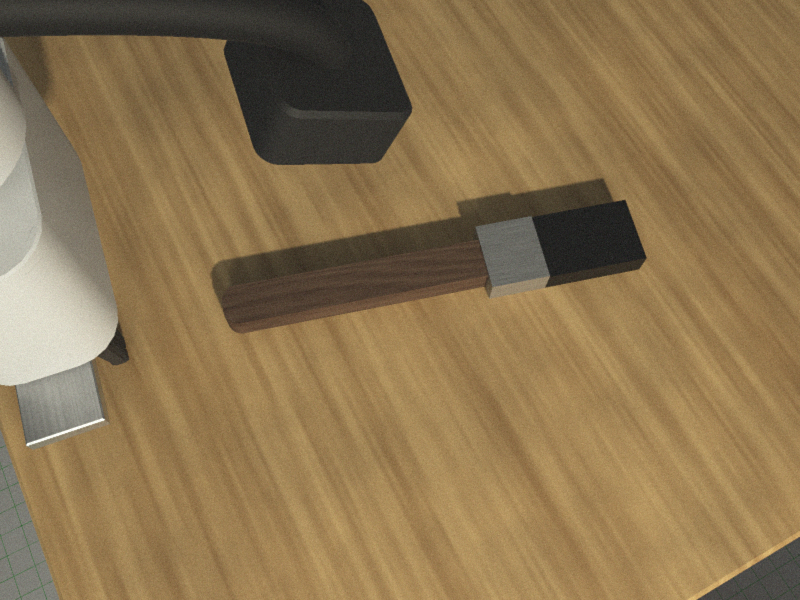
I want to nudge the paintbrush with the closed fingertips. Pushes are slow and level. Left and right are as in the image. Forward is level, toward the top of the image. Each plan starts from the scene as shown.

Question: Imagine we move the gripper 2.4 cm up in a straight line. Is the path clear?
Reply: Yes

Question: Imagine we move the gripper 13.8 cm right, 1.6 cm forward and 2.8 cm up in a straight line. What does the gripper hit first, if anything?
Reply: Nothing

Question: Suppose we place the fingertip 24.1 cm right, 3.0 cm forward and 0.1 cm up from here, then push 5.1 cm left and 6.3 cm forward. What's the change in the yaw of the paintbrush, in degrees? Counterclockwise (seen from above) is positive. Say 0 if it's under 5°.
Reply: 31

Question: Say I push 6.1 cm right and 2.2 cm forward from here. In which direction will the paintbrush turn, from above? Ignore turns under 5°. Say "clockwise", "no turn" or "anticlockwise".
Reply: no turn

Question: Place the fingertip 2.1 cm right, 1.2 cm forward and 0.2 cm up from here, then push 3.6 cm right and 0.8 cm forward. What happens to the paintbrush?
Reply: It slides along with almost no turn.

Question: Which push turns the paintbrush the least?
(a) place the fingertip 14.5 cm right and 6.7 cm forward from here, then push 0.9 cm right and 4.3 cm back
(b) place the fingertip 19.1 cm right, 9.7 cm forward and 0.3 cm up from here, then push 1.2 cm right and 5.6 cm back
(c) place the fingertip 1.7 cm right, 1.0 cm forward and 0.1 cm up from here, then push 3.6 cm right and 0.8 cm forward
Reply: (c)

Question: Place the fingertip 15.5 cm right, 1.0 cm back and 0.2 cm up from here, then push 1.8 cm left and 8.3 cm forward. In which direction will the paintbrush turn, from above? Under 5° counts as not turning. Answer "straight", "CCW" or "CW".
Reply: CW

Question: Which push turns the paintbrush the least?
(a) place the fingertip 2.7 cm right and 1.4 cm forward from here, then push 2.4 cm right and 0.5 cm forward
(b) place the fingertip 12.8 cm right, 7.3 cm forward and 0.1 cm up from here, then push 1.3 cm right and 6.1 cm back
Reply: (a)

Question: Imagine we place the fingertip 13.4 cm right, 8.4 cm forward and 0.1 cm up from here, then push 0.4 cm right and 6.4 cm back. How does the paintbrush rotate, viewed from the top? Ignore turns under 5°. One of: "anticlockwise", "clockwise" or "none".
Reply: anticlockwise

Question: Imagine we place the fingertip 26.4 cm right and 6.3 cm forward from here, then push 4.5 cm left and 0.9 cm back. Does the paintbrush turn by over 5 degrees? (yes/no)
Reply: no

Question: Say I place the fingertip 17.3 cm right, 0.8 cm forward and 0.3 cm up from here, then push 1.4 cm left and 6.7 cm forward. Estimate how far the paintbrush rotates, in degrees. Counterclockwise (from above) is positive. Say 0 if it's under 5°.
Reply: 29

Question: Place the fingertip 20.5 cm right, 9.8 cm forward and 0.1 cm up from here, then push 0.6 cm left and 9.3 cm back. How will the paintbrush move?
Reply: It slides, and turns clockwise by about 35° (seen from above).

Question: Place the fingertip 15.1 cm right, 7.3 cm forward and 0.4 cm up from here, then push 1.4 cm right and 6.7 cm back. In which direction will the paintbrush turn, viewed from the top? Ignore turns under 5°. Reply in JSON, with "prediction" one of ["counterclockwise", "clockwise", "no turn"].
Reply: {"prediction": "clockwise"}

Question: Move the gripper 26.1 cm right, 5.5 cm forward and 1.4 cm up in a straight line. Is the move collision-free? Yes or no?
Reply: No

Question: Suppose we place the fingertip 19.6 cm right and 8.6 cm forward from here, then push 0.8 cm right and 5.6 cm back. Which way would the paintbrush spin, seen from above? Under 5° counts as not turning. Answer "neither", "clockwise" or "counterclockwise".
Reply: clockwise

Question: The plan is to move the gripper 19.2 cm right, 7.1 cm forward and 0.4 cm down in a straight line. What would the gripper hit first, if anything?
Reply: The paintbrush

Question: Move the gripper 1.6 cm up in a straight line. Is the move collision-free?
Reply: Yes.
